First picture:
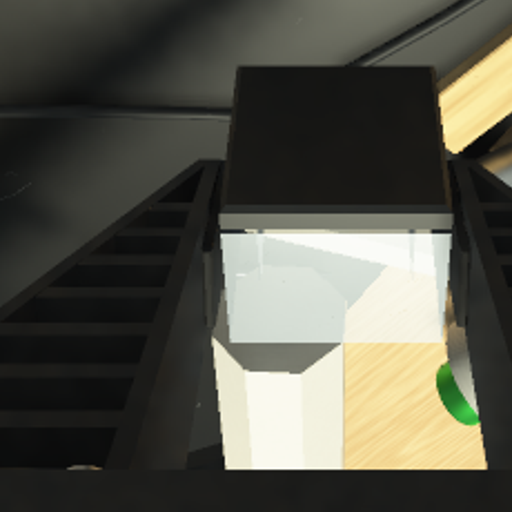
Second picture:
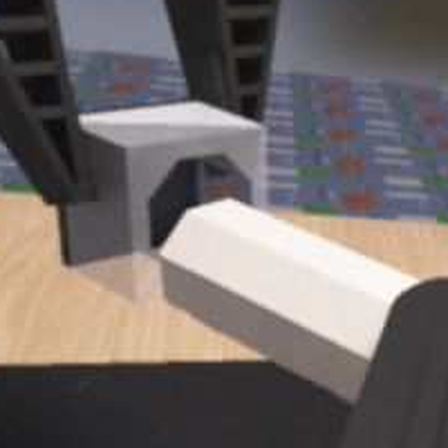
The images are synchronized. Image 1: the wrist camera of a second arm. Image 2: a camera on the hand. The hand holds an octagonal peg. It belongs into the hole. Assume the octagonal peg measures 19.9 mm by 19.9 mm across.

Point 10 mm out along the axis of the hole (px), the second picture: x=237, y=229
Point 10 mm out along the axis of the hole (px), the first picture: x=336, y=305
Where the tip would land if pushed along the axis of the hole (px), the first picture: x=276, y=248
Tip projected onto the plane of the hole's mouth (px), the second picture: x=160, y=235
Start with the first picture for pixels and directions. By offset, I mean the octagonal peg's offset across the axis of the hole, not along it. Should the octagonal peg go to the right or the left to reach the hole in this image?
The right
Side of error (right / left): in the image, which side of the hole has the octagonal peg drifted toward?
Left
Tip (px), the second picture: x=214, y=261
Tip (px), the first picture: x=280, y=316
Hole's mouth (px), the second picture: x=202, y=214
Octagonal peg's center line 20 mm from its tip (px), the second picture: x=290, y=298
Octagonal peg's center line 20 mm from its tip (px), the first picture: x=283, y=395
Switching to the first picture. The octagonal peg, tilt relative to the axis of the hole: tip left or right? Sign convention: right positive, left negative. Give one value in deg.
0
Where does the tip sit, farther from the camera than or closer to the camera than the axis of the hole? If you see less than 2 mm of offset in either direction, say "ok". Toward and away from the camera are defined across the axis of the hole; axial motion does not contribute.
Farther
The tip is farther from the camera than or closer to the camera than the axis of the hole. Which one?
Farther
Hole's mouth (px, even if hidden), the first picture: x=336, y=260
